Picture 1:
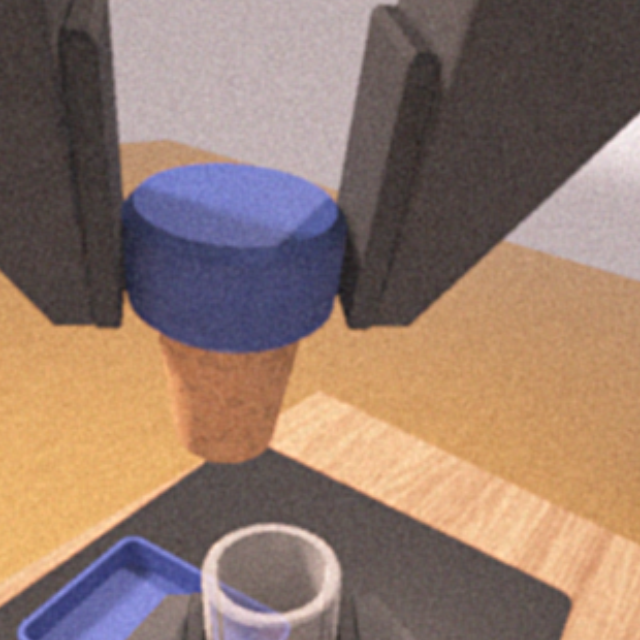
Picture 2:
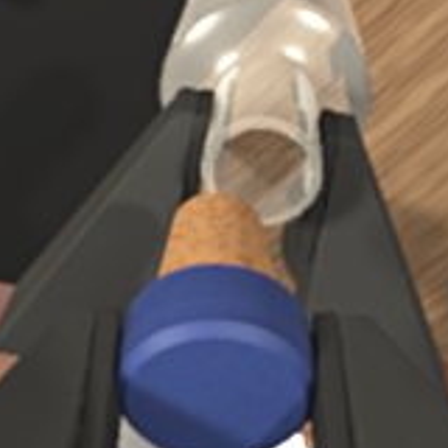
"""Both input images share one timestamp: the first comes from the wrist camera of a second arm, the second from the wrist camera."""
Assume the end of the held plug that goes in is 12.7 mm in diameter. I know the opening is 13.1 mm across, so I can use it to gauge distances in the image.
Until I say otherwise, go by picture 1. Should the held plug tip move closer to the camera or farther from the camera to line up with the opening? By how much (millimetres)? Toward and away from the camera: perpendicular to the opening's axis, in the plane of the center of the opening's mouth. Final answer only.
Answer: closer, 1.7 mm
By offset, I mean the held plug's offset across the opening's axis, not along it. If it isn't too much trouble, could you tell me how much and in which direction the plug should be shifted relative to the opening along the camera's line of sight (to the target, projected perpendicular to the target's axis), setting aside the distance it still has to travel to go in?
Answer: 1.7 mm toward the camera
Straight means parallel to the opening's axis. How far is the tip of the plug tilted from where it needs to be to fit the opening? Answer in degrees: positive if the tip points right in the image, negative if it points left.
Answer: -4°
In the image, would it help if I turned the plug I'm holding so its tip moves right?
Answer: Yes
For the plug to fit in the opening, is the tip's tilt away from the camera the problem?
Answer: Yes
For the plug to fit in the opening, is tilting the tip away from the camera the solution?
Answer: No
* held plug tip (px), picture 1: (224, 427)
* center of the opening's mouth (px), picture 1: (271, 569)
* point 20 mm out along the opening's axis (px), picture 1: (272, 423)
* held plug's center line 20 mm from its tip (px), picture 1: (234, 245)
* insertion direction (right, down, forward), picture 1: [0.00, 0.85, 0.53]
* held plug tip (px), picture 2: (217, 228)
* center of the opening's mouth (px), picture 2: (261, 173)
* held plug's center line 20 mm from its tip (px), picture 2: (216, 369)
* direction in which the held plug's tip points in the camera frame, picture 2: [0.03, -0.47, 0.88]
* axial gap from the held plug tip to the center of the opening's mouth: 18.4 mm
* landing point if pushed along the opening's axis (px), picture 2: (227, 157)
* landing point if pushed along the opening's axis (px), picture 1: (230, 559)
